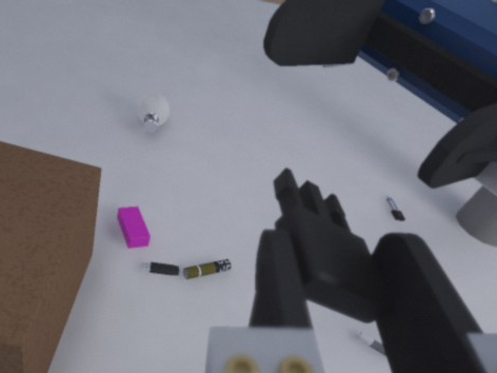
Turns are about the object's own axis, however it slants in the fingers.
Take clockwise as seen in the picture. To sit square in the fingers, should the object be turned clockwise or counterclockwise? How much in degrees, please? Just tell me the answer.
Counterclockwise, 30.7°
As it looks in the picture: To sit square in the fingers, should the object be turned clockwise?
No
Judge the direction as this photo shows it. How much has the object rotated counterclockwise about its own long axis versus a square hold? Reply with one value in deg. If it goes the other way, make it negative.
-30.7
